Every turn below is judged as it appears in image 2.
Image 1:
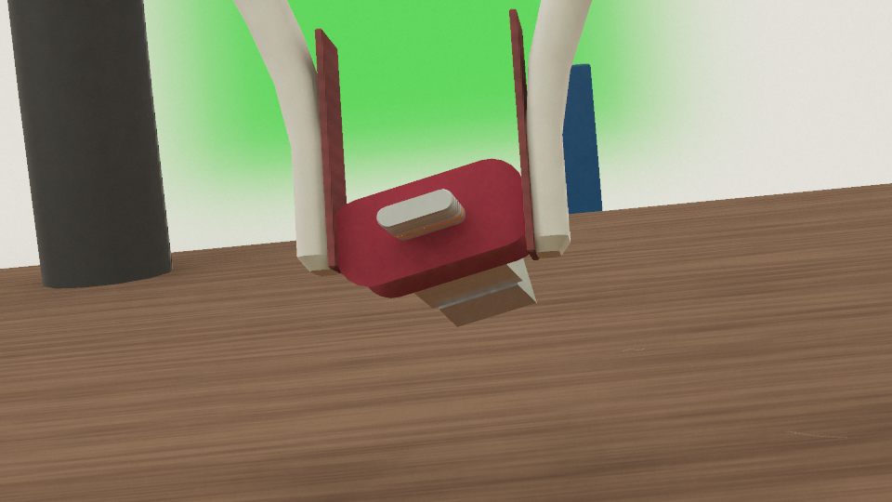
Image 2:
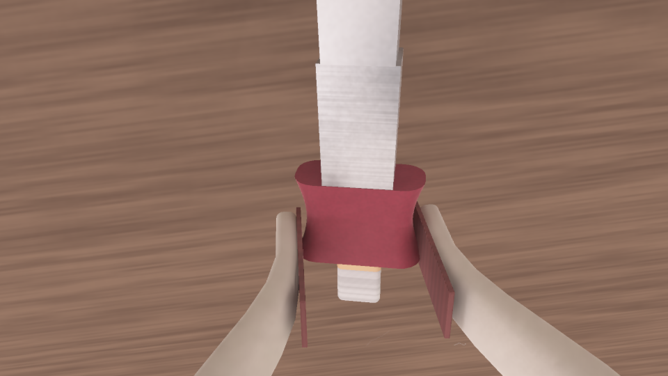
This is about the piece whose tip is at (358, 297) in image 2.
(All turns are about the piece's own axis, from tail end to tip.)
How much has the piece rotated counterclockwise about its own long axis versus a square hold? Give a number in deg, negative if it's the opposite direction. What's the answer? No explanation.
-13
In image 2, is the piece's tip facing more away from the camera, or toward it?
away
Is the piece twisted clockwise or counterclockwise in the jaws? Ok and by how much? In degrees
clockwise, 13°
